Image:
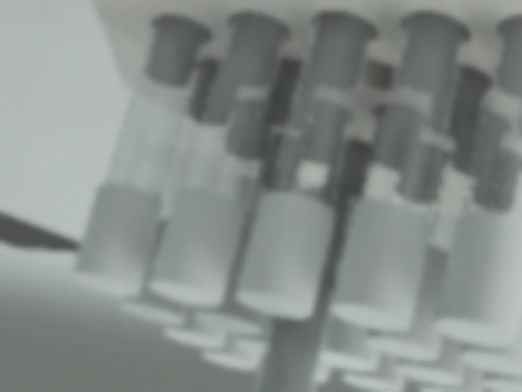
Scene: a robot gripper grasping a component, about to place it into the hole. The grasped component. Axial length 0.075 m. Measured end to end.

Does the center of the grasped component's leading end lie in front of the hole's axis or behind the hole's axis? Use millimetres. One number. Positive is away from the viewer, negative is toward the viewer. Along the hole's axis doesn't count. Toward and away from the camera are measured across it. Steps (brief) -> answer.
Leading end at x=327, y=190, hole at x=375, y=75
Gap along the axis ≈ 20.4 mm
Pushed straight in, it lands at x=357, y=70
Its miss has a component of 0.5 px toward the viewer
Scale that way ≈ 2.95 px/mm
Offset = 0.5 / 2.95 = 0.2 mm
=> -0.2
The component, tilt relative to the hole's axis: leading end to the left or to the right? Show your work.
Leading end at x=327, y=190
20 mm back along its center line: x=300, y=321
If it were straight, that would be at x=295, y=320
The difference has a component of 5.0 px to the right
At about 7.12 px/mm, that's 5.0 / 7.12 = 0.7 mm
Its tail end leans asin(0.7 / 20) = 2° that way, so its leading end points to the left
=> Left
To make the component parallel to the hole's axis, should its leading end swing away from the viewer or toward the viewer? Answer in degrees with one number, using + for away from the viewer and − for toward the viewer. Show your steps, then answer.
Leading end at x=327, y=190
20 mm back along its center line: x=300, y=321
If it were straight, that would be at x=295, y=320
The difference has a component of 0.2 px away from the viewer
At about 1.61 px/mm, that's 0.2 / 1.61 = 0.1 mm
Its tail end leans asin(0.1 / 20) = 0° that way
=> 0
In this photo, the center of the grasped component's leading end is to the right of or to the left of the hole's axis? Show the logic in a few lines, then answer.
Leading end at x=327, y=190, hole at x=375, y=75
Gap along the axis ≈ 20.4 mm
Pushed straight in, it lands at x=357, y=70
Its miss has a component of 18.8 px to the left
Scale that way ≈ 6.66 px/mm
Offset = 18.8 / 6.66 = 2.8 mm
=> Left
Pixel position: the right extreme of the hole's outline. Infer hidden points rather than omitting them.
x=406, y=83
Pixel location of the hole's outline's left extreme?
x=344, y=67
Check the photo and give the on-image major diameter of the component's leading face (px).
52 px
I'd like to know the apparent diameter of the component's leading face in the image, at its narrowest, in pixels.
17 px
